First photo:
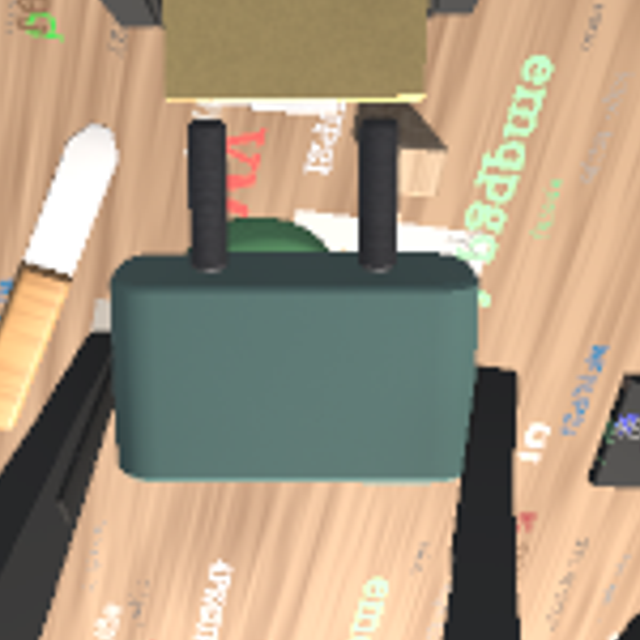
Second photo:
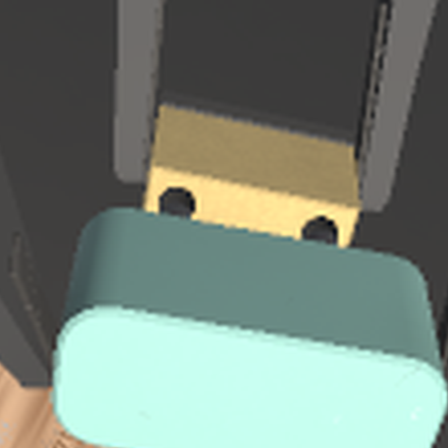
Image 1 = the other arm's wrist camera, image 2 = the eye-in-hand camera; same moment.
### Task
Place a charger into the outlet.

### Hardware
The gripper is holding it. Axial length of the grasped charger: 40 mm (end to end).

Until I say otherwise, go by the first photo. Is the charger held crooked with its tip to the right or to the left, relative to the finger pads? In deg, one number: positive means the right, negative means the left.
-1

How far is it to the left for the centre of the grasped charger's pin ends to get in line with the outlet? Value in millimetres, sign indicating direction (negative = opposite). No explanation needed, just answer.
0.0

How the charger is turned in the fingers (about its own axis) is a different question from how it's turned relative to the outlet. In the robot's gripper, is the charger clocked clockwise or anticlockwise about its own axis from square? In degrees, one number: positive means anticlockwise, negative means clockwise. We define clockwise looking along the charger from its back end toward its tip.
-13

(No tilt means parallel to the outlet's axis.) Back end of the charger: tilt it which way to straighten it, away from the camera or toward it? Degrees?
Away from the camera, 2°

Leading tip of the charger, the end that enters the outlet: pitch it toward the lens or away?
Toward the lens

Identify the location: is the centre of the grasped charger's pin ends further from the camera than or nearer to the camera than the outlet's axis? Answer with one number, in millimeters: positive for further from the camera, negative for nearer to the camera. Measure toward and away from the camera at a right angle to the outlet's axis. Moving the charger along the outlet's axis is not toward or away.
0.0

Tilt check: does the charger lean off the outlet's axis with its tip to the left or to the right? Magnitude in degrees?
left, 1°

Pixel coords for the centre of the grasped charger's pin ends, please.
(292, 119)

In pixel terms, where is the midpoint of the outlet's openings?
(293, 95)

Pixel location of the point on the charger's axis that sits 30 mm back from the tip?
(293, 378)

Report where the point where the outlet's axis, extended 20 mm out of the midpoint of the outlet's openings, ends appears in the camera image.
(291, 271)

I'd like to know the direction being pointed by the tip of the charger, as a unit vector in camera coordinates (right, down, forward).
[-0.01, -0.96, -0.26]

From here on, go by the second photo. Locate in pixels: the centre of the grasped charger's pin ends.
(248, 230)

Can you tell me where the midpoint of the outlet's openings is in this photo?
(248, 219)

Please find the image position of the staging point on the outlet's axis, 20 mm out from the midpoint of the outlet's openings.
(245, 303)

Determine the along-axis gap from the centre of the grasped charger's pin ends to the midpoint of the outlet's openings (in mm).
2.7 mm

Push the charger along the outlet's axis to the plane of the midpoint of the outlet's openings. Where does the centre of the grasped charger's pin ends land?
(248, 219)

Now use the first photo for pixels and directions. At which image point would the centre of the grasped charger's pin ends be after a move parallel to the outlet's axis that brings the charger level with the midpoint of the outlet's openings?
(293, 95)
